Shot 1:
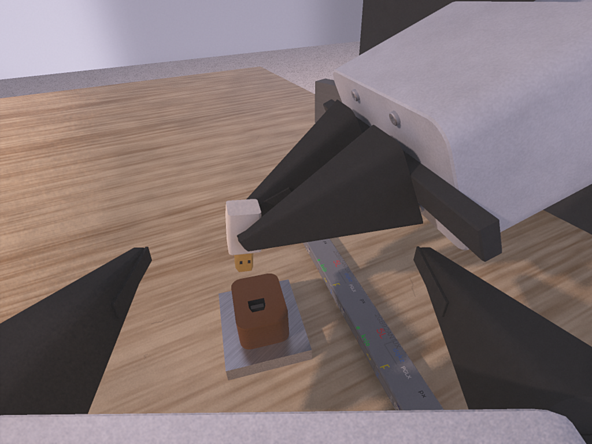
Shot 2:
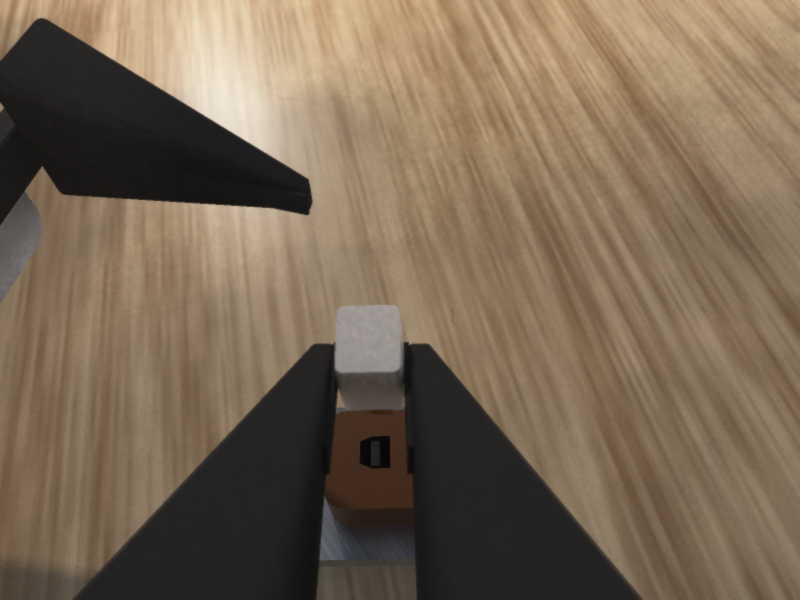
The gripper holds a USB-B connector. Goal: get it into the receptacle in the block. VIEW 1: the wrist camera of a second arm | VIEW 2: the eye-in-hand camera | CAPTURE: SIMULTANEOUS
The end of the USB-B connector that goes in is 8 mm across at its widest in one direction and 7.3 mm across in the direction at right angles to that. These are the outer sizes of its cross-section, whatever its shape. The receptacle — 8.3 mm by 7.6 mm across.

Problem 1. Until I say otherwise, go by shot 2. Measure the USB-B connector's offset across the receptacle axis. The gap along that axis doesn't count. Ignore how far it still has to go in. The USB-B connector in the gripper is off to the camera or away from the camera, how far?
Away from the camera, 2.9 mm.

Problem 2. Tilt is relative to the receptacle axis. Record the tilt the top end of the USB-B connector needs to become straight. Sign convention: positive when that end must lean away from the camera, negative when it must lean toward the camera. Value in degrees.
6°

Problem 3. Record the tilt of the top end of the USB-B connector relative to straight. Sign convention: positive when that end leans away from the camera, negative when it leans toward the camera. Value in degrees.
-6°

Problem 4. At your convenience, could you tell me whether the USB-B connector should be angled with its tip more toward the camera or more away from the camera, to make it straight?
Toward

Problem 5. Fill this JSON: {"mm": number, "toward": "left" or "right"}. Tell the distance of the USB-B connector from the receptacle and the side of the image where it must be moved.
{"mm": 2.1, "toward": "left"}
